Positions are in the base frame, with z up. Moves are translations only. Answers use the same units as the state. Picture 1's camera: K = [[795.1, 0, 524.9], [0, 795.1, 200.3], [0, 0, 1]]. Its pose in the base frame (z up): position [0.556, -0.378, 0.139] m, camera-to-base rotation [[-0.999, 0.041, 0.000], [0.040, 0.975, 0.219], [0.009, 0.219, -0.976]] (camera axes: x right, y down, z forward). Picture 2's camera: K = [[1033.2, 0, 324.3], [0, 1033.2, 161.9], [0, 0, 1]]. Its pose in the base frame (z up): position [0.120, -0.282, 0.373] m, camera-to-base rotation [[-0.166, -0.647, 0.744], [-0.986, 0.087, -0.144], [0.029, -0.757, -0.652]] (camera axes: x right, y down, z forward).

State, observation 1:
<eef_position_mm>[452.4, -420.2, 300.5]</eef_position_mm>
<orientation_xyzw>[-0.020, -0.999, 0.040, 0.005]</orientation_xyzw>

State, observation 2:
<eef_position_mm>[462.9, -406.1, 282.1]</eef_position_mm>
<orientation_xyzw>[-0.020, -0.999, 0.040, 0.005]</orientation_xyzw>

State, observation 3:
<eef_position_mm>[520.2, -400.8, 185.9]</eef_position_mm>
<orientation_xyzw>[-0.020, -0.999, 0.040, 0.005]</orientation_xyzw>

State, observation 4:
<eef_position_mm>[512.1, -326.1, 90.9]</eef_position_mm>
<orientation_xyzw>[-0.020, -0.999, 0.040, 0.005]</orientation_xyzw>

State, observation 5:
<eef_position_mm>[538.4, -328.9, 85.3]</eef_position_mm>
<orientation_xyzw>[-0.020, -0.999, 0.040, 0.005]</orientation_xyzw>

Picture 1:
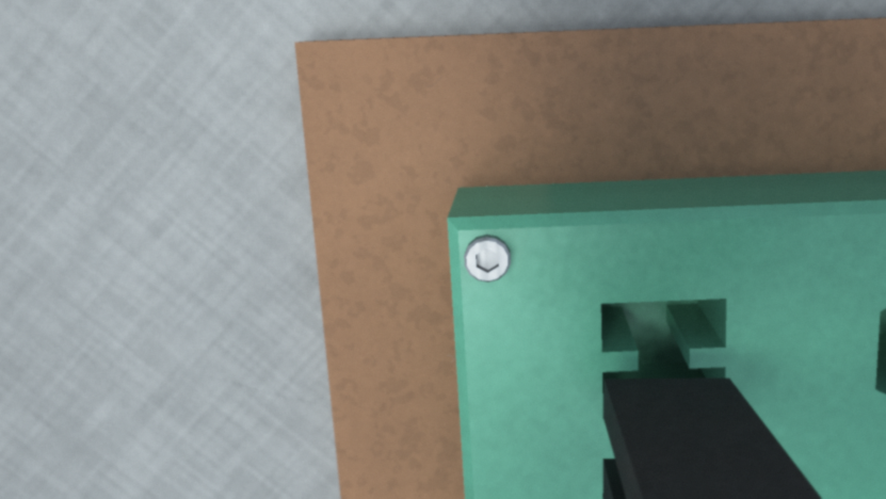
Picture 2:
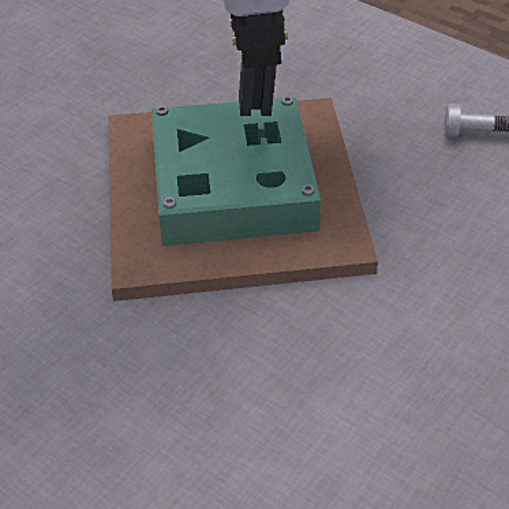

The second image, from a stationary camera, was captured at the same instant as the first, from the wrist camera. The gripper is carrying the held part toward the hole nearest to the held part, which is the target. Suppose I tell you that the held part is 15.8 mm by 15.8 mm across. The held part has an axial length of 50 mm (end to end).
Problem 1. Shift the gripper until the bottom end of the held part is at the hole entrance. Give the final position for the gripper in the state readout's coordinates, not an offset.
[535.7, -332.4, 69.3]
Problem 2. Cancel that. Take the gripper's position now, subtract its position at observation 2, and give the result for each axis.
[75.5, 77.2, -196.8]
